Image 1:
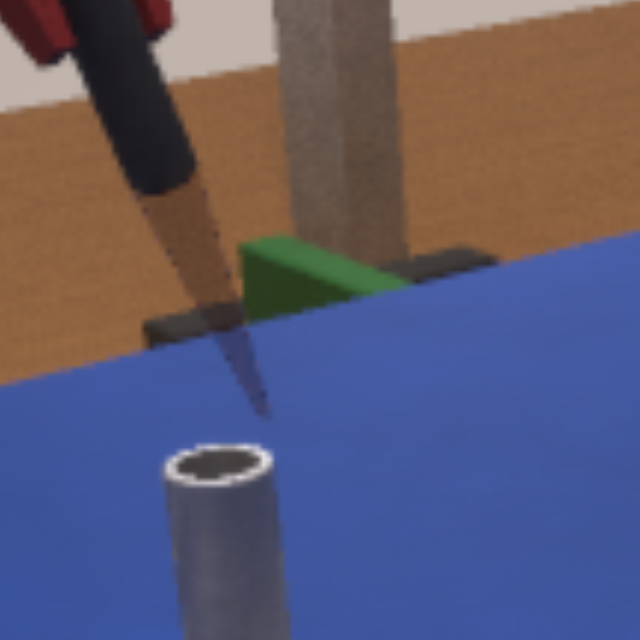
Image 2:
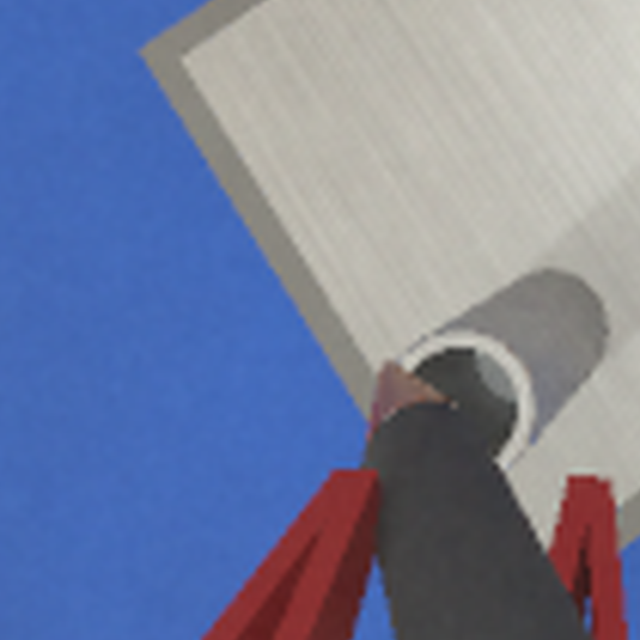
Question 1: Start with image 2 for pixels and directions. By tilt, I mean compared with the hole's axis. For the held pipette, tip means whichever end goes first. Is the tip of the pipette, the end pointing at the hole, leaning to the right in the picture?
No

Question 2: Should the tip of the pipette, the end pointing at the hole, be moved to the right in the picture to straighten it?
Yes

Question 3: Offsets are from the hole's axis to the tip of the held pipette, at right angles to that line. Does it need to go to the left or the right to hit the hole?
right

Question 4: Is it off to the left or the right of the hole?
left

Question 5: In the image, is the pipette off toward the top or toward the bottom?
Top

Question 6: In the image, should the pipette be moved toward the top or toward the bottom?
Bottom

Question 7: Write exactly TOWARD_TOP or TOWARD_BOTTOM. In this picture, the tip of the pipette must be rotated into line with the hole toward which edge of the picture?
TOWARD_BOTTOM

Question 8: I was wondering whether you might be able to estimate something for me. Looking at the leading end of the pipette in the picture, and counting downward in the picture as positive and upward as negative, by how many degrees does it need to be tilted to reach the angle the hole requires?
+2°

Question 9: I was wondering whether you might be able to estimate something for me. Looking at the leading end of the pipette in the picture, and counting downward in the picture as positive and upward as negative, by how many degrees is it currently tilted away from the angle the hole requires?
-2°
